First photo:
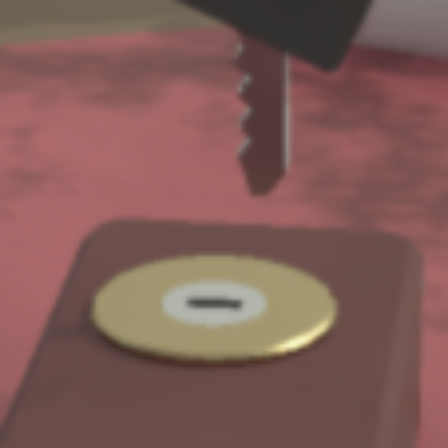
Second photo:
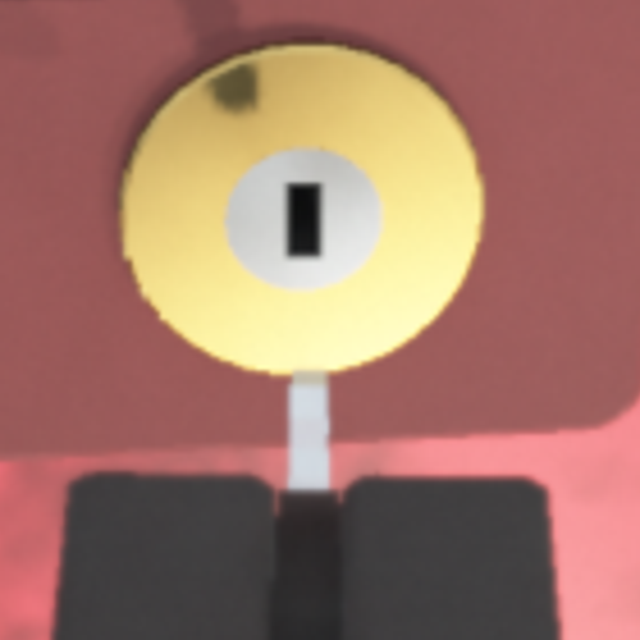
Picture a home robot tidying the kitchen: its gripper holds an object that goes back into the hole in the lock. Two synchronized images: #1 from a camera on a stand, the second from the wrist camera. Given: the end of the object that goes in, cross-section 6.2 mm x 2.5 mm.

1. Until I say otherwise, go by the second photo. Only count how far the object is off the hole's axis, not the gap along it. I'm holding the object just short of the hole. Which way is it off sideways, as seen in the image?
Left.

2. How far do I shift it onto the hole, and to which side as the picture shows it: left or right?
1 mm to the right

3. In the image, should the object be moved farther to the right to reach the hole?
Yes

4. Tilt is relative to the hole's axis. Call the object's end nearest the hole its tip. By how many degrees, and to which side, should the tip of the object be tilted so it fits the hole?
5° to the left

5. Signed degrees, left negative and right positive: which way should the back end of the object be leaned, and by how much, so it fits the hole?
+5°

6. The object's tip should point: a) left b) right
a

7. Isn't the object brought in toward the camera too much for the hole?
No

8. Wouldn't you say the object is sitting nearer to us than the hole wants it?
No

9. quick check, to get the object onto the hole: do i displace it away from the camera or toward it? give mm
toward the camera, 5 mm
